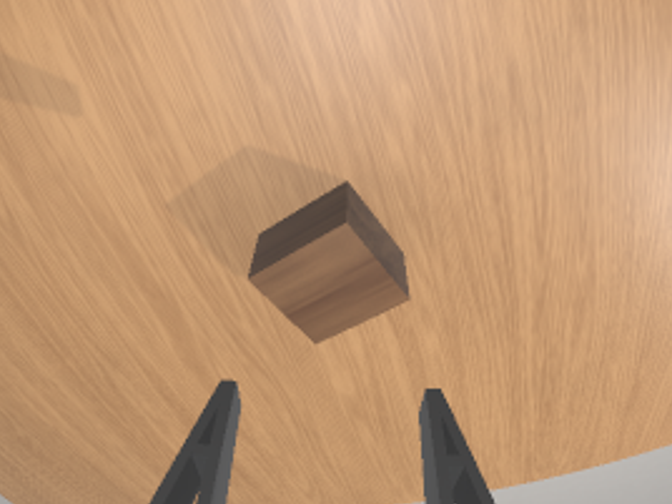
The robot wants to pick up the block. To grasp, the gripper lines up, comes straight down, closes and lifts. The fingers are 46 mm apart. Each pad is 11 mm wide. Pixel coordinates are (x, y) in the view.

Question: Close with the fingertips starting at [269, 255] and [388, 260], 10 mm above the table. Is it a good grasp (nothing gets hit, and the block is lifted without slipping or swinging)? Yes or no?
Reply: No
